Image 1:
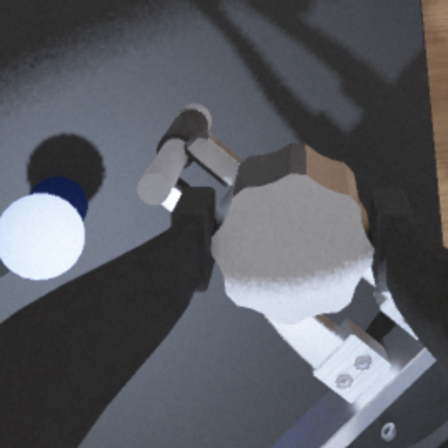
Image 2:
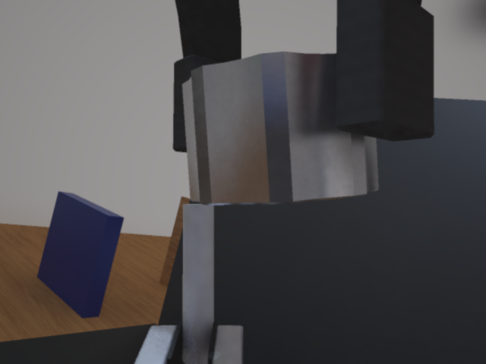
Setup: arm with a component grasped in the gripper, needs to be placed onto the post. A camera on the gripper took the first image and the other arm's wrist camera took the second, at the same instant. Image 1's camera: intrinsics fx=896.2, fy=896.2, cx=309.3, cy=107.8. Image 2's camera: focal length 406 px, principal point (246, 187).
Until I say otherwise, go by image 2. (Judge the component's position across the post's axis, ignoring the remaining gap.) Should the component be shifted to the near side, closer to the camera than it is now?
No

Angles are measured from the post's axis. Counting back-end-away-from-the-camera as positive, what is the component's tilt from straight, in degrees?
-3 degrees

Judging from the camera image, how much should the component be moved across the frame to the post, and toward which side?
18 mm toward the left

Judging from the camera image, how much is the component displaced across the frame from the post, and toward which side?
18 mm toward the right

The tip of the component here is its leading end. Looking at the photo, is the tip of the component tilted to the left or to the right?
To the right.

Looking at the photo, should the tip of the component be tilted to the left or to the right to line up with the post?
To the left.

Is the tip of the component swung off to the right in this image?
Yes.
